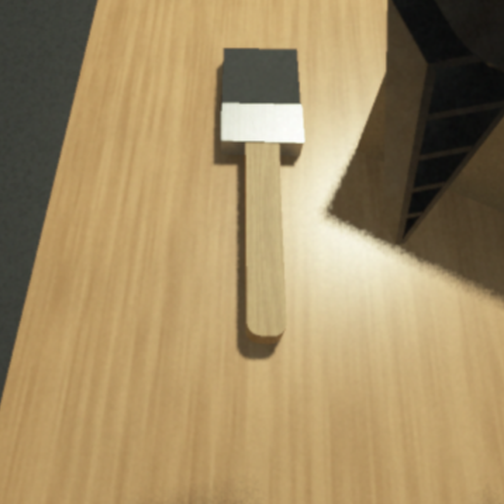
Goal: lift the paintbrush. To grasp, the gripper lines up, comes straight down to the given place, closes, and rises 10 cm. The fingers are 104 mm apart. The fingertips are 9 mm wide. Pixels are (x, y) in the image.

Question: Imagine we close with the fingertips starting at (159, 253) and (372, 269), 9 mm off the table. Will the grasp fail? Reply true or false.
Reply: false
